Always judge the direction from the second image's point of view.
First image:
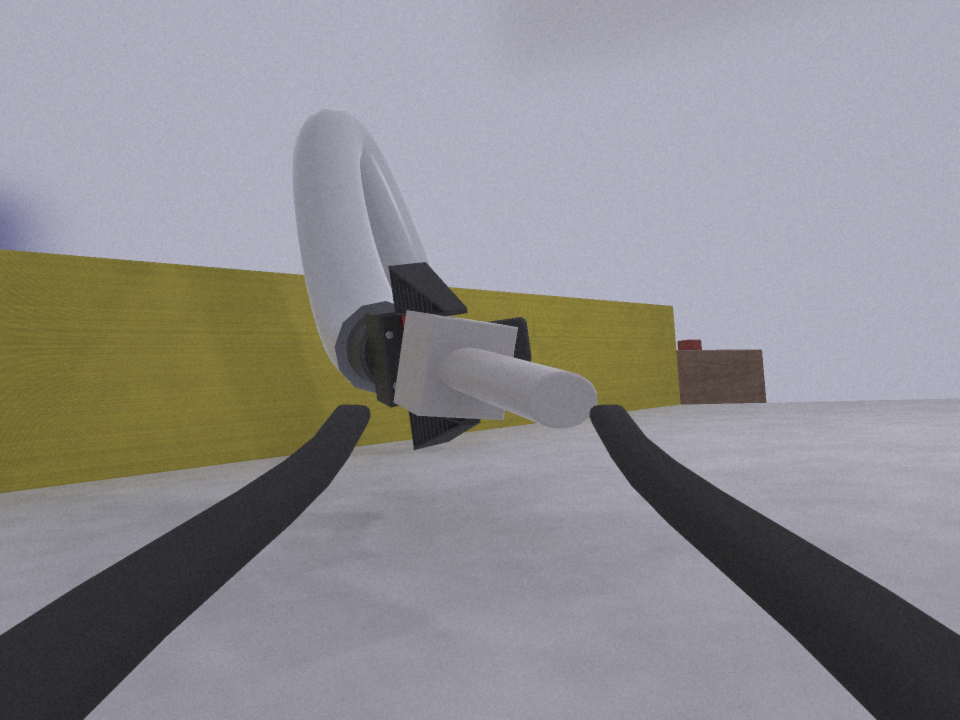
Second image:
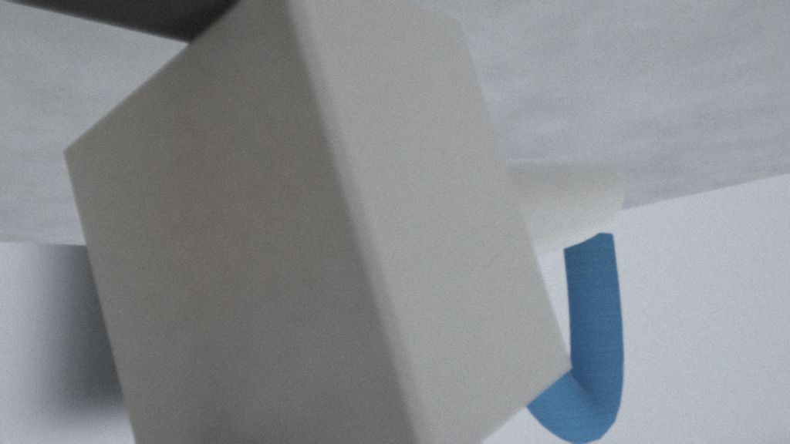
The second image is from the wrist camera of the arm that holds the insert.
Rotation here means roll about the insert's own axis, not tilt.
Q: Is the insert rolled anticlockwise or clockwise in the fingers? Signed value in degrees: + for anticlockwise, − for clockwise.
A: 16

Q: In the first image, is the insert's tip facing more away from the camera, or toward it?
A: toward
